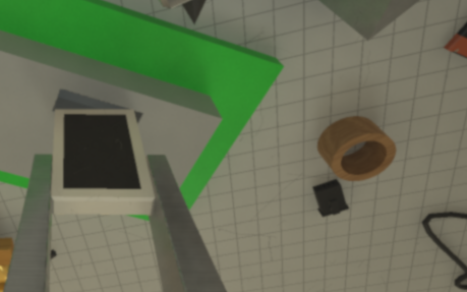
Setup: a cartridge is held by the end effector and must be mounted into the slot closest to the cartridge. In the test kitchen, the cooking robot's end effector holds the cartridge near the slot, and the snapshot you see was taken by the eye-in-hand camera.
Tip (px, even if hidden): (93, 115)
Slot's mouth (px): (97, 112)
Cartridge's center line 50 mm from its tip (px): (100, 191)
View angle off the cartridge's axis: 31.8°
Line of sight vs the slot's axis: 31.4°

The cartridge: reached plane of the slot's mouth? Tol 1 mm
Yes
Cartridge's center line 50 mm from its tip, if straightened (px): (100, 191)
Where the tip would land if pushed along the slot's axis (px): (93, 115)

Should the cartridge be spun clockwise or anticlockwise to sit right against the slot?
clockwise

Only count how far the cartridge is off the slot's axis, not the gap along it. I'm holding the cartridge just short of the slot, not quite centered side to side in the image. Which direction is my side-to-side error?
Leftward.

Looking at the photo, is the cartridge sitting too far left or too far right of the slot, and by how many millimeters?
Too far left, 2 mm

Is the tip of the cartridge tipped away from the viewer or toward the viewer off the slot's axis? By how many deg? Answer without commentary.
0.0°
